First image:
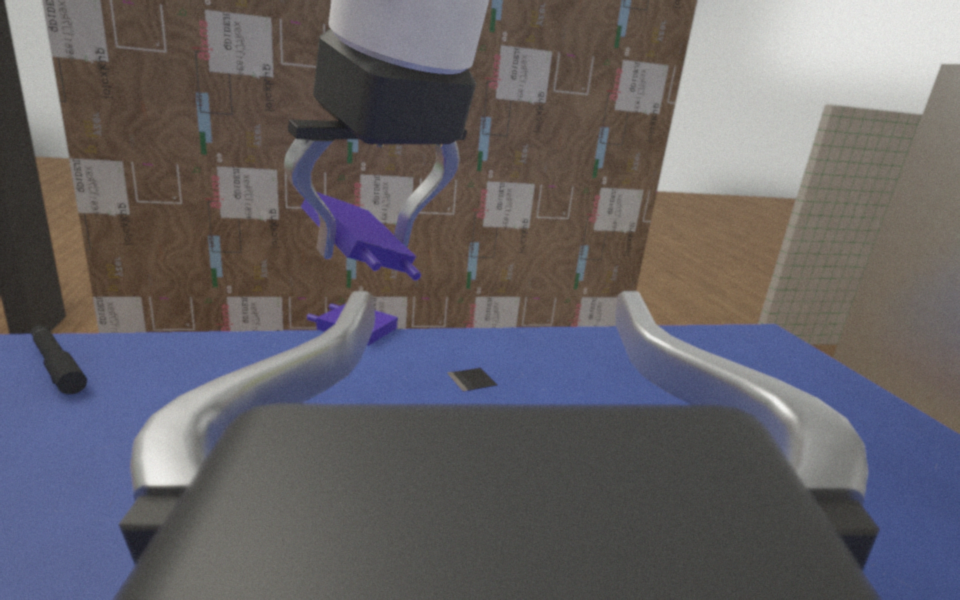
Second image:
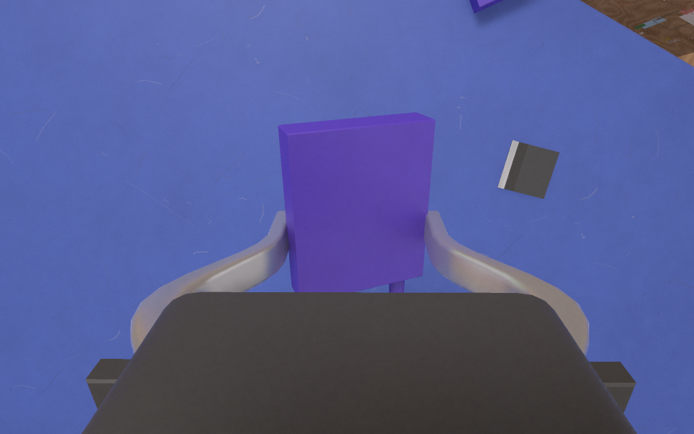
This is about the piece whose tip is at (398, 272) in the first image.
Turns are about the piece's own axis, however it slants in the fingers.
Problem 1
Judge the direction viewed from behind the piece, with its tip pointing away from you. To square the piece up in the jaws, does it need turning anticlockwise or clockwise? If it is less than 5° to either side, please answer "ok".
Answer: clockwise
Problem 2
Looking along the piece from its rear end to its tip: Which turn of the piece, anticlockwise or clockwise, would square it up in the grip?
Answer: clockwise
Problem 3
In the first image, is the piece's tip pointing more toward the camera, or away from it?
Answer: toward
